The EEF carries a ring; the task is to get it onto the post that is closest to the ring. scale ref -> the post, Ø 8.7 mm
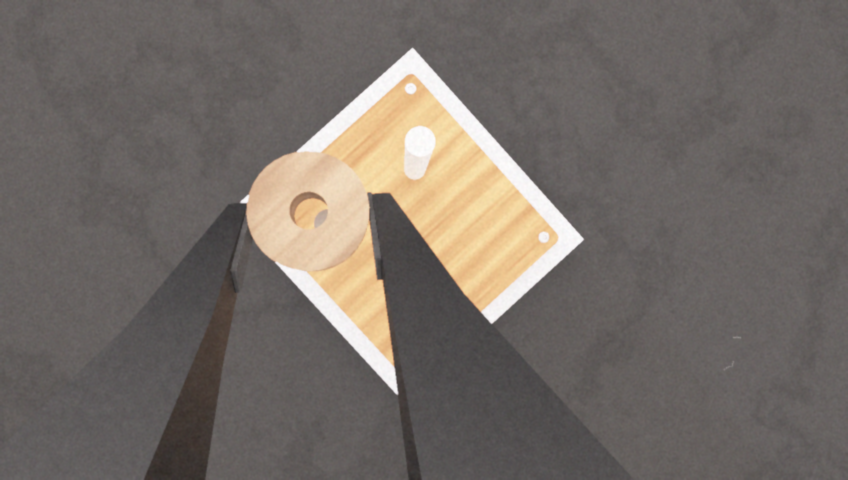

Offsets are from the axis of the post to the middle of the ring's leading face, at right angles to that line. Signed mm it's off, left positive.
4.4 mm

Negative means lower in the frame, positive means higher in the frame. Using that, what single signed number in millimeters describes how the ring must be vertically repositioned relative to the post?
-2.1 mm

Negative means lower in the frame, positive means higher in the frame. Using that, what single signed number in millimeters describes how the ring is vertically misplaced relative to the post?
+2.1 mm

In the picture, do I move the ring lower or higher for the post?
Move it lower in the picture.

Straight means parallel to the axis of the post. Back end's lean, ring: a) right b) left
a

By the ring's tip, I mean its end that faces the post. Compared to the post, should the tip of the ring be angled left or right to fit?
Right.

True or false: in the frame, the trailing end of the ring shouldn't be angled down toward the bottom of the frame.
False

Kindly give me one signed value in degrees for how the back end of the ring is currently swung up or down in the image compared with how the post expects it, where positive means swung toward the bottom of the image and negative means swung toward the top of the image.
-5°
